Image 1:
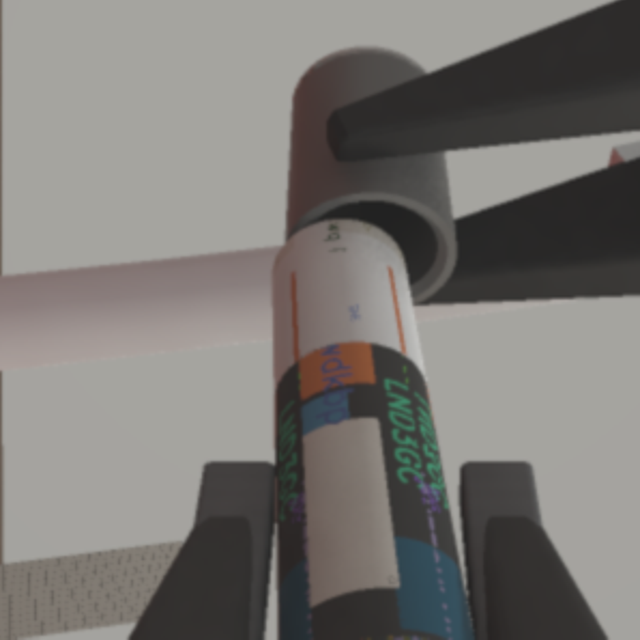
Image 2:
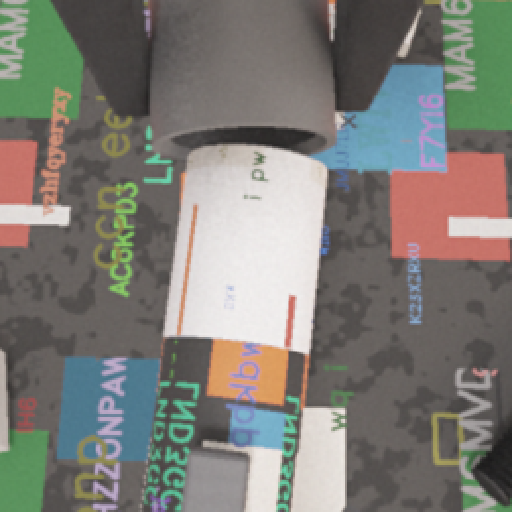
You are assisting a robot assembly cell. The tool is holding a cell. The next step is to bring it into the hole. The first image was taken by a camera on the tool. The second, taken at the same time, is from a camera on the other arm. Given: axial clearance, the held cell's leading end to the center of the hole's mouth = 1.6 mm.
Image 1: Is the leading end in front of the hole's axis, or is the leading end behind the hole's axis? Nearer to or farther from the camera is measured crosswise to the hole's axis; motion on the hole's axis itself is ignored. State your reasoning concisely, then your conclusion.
Image 1: leading end at [338, 272], hole at [370, 256]
Image 2: leading end at [257, 162], hole at [243, 145]
Let g be the gap along the axis, d the offset away from image 1's camera, and s the offset to the right in image 1
s ≈ -5.1 mm
In image 1 it looks 2.3 mm out along the axis: 0.72 g + 0.69 d + 0.01 s = 2.3
In image 2 it looks 2.0 mm across the axis (right is positive): 1.0 d - 0.05 s = 2.0
Solving: g = 1.6 mm, d = 1.7 mm
=> behind

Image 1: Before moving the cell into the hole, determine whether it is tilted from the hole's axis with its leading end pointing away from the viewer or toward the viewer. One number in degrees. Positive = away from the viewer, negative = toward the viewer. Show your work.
Leading end at [338, 272]
50 mm back along its center line: [365, 538]
If it were straight, that would be at [338, 575]
The difference has a component of 31.9 px toward the viewer
At about 4.32 px/mm, that's 31.9 / 4.32 = 7.4 mm
Its tail end leans asin(7.4 / 50) = 9° that way, so its leading end points away from the viewer
=> 9

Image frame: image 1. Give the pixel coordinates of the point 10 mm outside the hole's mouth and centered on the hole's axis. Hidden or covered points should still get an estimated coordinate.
[371, 304]

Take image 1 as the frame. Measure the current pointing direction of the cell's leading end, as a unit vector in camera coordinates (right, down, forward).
[-0.09, -0.52, 0.85]

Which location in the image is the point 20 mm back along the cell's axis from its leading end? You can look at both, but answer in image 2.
[242, 294]

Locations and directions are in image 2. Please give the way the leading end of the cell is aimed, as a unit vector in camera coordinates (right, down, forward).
[0.12, -0.95, 0.29]

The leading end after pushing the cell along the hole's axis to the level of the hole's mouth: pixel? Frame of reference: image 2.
[257, 151]

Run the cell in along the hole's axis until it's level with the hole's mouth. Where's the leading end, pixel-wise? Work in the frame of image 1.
[338, 264]

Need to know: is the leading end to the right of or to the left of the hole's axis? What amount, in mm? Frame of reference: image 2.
right, 2.0 mm
